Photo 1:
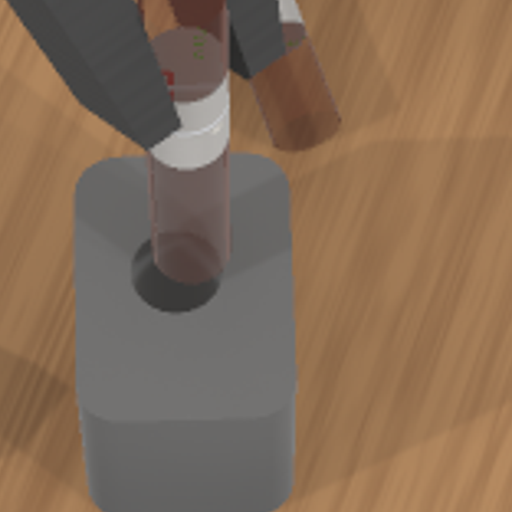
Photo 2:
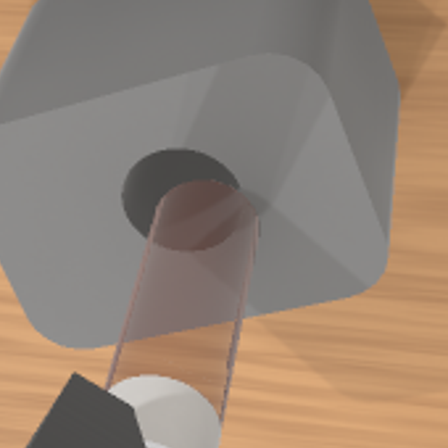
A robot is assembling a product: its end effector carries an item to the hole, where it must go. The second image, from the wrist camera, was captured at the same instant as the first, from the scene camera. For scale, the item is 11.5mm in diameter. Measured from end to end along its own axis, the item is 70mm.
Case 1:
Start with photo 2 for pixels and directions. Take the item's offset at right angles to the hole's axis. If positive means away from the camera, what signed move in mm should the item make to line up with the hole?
-0.6 mm
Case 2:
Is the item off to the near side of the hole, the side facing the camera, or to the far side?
far
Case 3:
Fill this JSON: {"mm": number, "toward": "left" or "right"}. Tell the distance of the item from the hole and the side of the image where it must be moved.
{"mm": 3.2, "toward": "left"}
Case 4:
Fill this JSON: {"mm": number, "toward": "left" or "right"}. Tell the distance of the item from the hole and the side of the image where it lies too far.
{"mm": 3.2, "toward": "right"}
